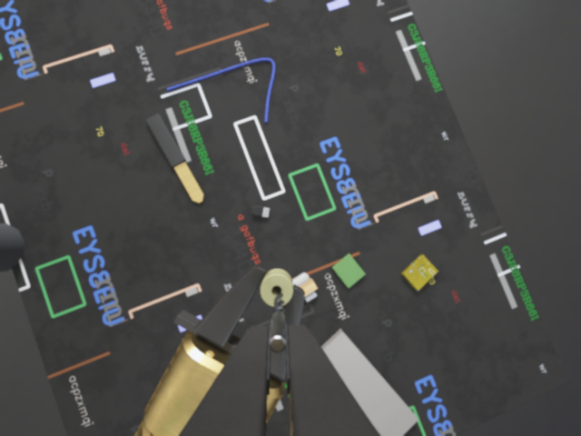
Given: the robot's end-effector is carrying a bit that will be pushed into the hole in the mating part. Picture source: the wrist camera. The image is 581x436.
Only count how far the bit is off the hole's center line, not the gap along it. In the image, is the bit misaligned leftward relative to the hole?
No
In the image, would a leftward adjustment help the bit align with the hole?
Yes
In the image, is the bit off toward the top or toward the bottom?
Bottom
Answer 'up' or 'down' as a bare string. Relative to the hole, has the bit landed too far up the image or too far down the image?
down
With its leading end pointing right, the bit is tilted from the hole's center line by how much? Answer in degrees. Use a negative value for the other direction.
0
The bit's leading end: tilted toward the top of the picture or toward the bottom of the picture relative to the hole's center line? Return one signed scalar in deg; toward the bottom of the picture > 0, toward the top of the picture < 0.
0
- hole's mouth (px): (276, 290)
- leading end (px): (279, 297)
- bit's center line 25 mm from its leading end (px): (278, 309)
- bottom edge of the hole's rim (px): (276, 295)
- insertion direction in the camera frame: [-0.03, 0.01, 1.00]
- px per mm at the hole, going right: 1.6
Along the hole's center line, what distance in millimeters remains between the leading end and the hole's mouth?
Can't tell exactly when looking along the axis: about 2 to 22 mm. A look from the side would settle it.
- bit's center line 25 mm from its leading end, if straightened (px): (278, 309)
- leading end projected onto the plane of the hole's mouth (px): (279, 292)
